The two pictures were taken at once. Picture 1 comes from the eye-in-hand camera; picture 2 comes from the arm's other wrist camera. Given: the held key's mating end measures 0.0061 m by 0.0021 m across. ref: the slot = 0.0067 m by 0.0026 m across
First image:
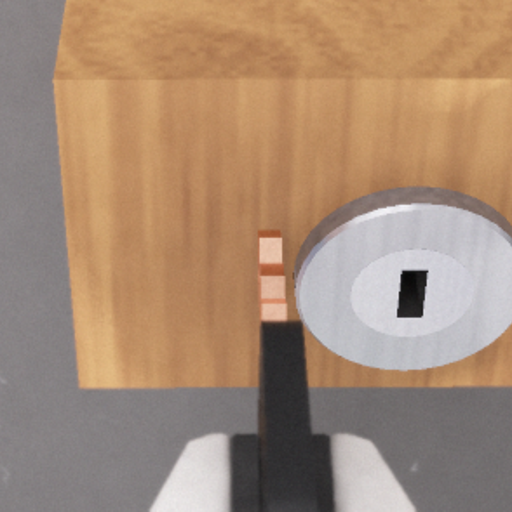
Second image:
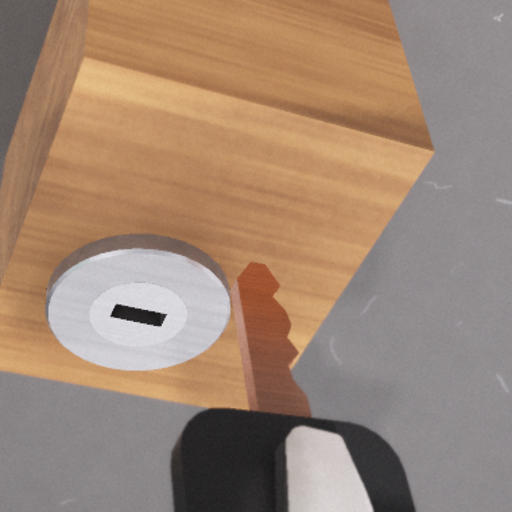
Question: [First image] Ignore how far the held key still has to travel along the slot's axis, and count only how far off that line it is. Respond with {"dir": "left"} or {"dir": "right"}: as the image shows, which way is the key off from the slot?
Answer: {"dir": "left"}
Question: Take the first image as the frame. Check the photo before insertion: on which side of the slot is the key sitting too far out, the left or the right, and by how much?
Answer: The left, 13.0 mm
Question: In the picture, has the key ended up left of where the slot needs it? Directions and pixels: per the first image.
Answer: Yes
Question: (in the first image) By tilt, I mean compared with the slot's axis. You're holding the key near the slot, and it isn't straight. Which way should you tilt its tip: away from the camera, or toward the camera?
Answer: toward
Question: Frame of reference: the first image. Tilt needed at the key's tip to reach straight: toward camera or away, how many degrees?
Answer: Toward, 4°
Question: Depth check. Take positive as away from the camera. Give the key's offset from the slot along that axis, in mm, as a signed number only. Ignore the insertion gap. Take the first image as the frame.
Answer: -11.4
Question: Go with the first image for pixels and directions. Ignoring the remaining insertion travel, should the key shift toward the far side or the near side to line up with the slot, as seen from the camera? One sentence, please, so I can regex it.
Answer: It should shift toward the far side.
